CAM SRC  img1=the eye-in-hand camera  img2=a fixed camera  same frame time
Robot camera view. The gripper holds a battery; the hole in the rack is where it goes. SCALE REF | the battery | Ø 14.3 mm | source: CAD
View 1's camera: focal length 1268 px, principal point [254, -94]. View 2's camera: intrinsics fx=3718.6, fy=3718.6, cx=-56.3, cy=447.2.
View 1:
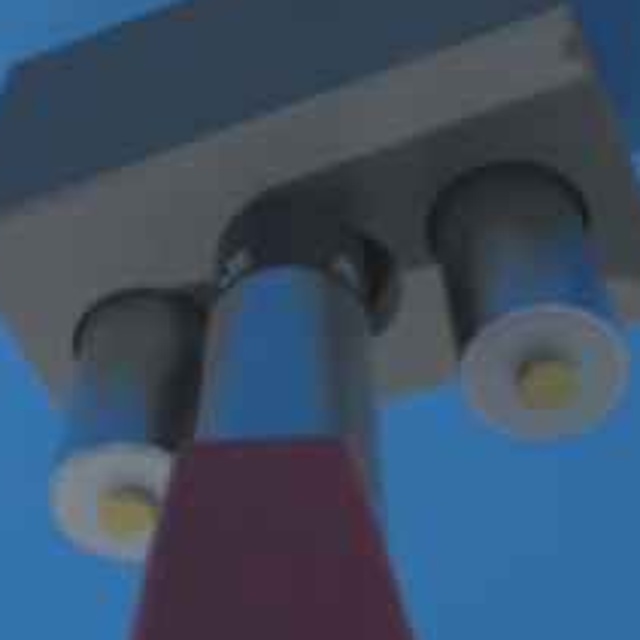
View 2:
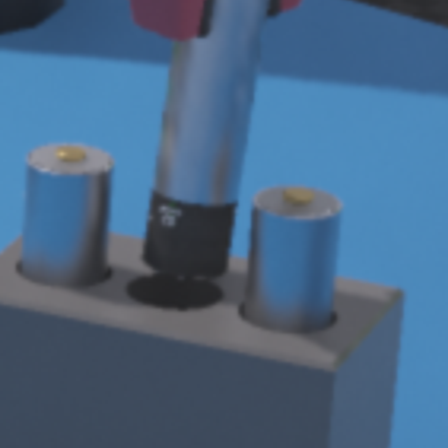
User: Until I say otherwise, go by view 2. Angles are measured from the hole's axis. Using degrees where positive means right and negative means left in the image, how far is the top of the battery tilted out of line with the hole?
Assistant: 4°
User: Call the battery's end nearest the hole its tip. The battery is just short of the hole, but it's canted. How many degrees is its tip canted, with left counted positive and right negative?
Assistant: +4°
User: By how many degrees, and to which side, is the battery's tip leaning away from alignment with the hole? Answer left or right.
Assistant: 4 degrees, left
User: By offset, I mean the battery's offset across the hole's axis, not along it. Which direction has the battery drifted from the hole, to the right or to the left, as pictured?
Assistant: It has drifted to the right.
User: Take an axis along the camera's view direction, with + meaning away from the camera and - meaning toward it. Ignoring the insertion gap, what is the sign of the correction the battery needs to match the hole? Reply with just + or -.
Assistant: -
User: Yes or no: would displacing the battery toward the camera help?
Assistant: Yes
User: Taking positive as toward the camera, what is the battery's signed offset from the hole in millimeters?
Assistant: -6.5 mm
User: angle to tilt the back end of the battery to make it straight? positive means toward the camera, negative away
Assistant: +5°
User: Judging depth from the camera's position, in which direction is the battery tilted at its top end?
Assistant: Away from the camera's position
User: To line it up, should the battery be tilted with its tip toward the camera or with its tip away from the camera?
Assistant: Tilt it 5° with its tip away from the camera.
